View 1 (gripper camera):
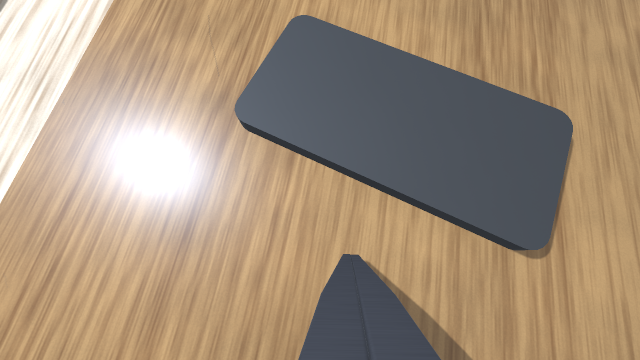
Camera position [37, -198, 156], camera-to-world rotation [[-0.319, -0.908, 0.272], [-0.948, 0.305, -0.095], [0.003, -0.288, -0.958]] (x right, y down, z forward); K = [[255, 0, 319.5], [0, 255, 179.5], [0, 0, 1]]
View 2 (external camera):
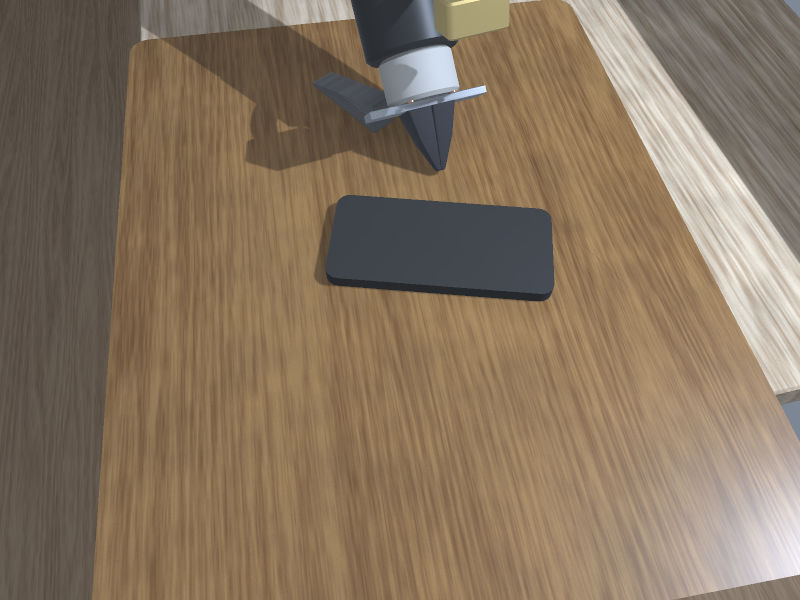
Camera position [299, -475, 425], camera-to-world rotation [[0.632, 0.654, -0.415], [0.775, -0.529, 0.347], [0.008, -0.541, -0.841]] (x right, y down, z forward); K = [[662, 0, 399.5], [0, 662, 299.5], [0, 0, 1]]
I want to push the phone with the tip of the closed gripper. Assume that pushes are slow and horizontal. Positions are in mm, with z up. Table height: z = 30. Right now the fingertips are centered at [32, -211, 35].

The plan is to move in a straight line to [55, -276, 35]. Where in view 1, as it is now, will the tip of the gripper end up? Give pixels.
[454, 169]

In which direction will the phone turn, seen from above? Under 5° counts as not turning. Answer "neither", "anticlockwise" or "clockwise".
anticlockwise
